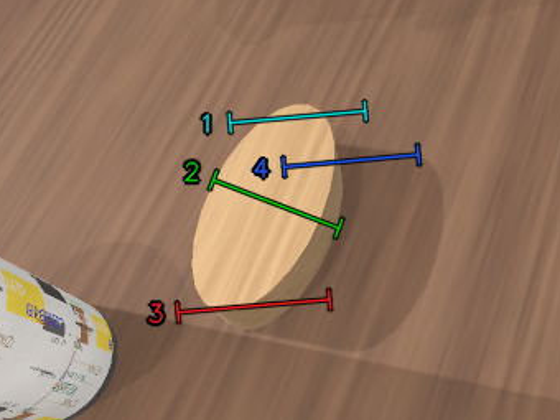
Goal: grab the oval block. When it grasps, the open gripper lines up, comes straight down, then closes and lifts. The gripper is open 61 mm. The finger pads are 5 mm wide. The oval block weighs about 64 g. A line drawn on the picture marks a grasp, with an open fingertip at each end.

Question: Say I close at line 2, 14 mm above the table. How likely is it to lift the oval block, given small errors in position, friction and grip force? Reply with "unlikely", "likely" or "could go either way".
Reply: likely
